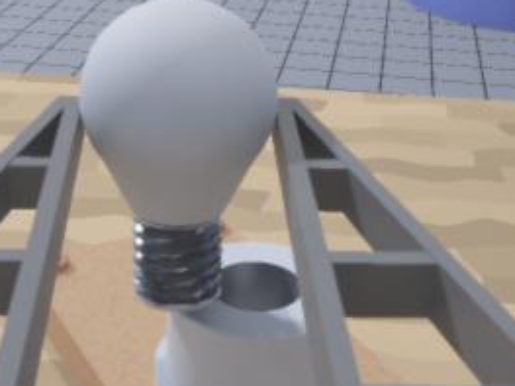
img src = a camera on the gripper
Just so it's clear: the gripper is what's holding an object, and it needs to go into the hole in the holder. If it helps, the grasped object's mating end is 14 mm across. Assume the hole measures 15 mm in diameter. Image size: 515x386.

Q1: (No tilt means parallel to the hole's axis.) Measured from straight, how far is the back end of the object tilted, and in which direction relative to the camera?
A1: 7°, away from the camera
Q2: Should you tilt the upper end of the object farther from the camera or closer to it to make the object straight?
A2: closer
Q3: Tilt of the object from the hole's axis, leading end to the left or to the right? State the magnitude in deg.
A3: 0°
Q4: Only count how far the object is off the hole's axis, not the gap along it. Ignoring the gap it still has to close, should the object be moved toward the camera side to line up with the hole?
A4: No
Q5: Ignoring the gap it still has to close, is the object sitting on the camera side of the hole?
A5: Yes
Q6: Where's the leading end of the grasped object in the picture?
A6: (177, 293)
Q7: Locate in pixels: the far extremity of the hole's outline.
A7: (255, 261)
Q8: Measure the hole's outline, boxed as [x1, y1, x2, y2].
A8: [209, 261, 302, 311]
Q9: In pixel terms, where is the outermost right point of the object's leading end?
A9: (221, 294)
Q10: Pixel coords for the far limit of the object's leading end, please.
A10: (179, 275)
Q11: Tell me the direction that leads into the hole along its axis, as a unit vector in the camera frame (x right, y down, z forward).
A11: [-0.01, 0.91, 0.41]
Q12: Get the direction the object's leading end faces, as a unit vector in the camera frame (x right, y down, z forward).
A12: [-0.01, 0.96, 0.29]
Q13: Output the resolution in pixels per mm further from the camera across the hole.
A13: 3.3
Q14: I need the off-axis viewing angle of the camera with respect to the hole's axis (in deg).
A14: 58°
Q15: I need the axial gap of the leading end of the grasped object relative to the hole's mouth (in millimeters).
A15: 2.1 mm
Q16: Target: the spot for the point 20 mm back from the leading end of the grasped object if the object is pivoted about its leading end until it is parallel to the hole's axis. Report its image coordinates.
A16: (178, 176)
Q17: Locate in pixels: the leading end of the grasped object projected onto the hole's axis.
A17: (256, 274)
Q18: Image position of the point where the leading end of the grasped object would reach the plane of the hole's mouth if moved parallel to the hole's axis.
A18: (177, 304)
